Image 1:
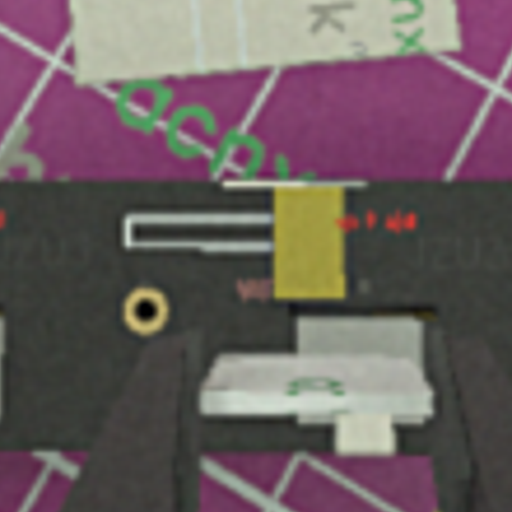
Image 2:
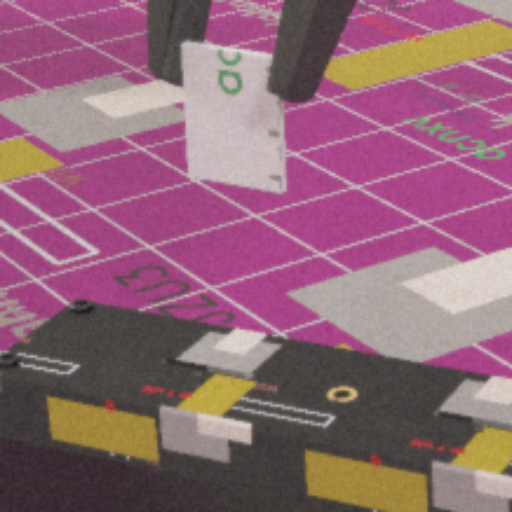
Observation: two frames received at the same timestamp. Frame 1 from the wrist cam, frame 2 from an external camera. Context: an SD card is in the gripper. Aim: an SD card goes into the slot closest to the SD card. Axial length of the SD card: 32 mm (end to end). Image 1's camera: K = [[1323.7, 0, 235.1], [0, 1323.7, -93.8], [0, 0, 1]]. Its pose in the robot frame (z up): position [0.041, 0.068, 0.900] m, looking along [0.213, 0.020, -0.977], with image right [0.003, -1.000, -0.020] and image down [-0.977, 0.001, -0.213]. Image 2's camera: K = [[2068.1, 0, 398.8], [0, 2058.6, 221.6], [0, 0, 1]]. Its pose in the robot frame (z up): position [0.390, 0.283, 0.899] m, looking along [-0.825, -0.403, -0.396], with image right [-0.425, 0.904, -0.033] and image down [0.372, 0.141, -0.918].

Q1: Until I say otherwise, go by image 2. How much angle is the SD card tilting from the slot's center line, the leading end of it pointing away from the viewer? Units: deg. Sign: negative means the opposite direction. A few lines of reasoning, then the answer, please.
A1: Leading end at [236, 183]
30 mm back along its center line: [231, 57]
If it were straight, that would be at [227, 57]
The difference has a component of 0.7 px toward the viewer
At about 1.45 px/mm, that's 0.7 / 1.45 = 0.5 mm
Its back end leans asin(0.5 / 30) = 1° that way, so its leading end points away from the viewer
=> 1
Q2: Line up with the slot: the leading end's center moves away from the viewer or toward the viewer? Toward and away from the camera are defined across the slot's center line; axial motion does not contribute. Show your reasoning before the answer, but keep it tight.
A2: Leading end at [236, 183], slot at [207, 368]
Gap along the axis ≈ 47.3 mm
Pushed straight in, it lands at [249, 370]
Its miss has a component of 5.9 px toward the viewer
Scale that way ≈ 1.95 px/mm
Offset = 5.9 / 1.95 = 3.0 mm
=> Away
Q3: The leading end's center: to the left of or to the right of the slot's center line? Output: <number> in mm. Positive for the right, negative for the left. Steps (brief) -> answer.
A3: Leading end at [236, 183], slot at [207, 368]
Gap along the axis ≈ 47.3 mm
Pushed straight in, it lands at [249, 370]
Its miss has a component of 42.6 px to the right
Scale that way ≈ 4.29 px/mm
Offset = 42.6 / 4.29 = 9.9 mm
=> 9.9
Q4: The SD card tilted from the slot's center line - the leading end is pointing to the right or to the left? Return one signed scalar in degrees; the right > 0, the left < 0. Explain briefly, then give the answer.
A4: Leading end at [236, 183]
30 mm back along its center line: [231, 57]
If it were straight, that would be at [227, 57]
The difference has a component of 3.5 px to the right
At about 4.59 px/mm, that's 3.5 / 4.59 = 0.8 mm
Its back end leans asin(0.8 / 30) = 2° that way, so its leading end points to the left
=> -2
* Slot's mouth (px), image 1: [364, 311]
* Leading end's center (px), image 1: [313, 365]
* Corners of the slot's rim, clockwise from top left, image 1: [289, 303], [440, 304], [440, 320], [289, 319]
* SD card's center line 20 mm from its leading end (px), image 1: [315, 387]
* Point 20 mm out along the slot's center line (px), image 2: [200, 291]
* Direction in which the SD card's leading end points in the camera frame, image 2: [0.01, 0.91, 0.41]
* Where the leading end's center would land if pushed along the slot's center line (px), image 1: [302, 328]
